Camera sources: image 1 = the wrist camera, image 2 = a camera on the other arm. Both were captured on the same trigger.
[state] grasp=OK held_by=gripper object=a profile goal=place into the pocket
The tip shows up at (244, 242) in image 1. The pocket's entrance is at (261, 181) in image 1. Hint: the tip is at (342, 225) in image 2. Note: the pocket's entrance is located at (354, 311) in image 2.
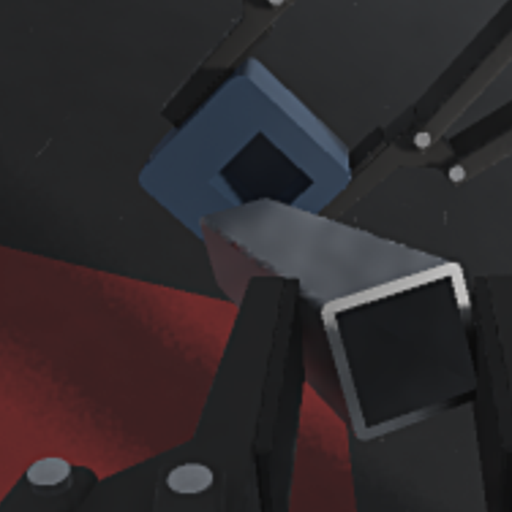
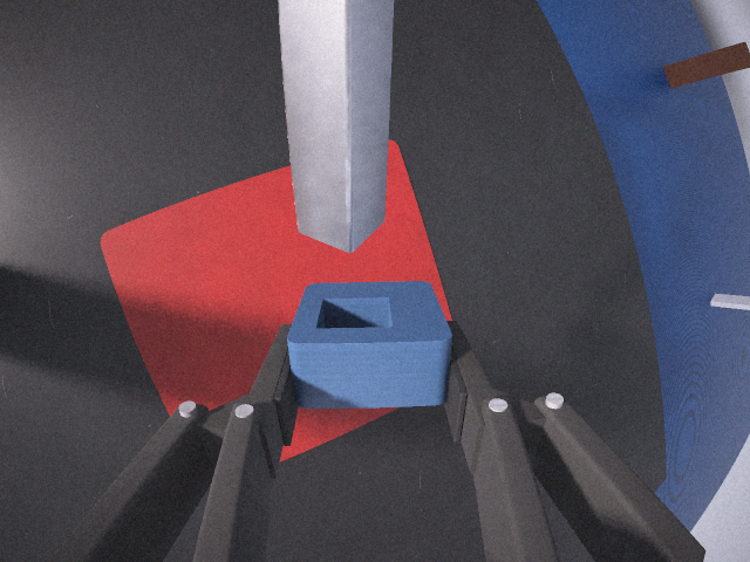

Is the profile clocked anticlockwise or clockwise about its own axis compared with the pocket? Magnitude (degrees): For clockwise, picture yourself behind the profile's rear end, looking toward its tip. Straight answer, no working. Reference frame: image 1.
32 degrees clockwise
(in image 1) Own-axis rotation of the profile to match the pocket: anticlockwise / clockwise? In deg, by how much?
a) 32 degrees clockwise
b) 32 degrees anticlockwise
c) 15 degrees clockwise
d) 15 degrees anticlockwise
b
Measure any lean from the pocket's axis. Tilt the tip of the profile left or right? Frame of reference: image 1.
Right
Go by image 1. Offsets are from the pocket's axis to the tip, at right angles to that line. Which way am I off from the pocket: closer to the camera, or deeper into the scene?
Deeper into the scene.
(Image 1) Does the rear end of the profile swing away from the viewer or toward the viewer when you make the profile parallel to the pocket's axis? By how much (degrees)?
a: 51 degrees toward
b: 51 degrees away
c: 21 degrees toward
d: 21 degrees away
d
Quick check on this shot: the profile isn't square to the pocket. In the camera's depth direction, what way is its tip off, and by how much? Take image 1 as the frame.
Away from the camera, 21°
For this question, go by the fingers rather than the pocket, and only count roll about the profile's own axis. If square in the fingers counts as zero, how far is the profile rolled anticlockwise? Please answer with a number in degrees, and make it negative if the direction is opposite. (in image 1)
14
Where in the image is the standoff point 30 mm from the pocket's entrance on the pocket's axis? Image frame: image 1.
(252, 223)
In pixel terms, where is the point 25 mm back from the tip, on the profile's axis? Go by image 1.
(261, 254)
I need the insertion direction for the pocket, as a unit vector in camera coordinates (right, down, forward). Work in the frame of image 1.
[-0.04, -0.37, 0.93]
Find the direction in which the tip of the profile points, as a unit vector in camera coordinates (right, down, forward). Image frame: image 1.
[-0.31, -0.06, 0.95]
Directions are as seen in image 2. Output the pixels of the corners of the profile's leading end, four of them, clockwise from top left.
(296, 231), (334, 200), (386, 219), (351, 254)
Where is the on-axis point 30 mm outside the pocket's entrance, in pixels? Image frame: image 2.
(351, 215)
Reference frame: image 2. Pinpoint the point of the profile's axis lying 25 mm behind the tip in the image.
(339, 150)
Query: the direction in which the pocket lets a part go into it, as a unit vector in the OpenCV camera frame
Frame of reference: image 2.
[0.01, 0.94, 0.35]
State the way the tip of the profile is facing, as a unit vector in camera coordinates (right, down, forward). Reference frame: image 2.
[-0.02, 0.72, 0.69]
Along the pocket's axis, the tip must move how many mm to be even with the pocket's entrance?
26 mm
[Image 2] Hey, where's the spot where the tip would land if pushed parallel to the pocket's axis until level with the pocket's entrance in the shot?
(345, 302)
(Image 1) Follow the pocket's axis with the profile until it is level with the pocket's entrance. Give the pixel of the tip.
(252, 205)
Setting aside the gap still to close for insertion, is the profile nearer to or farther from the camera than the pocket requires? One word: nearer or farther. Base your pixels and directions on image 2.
farther
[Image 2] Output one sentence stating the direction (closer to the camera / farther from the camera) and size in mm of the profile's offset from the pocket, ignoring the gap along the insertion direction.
The profile is 7 mm farther from the camera.
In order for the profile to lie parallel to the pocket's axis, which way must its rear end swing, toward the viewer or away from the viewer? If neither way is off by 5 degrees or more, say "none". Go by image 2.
Away
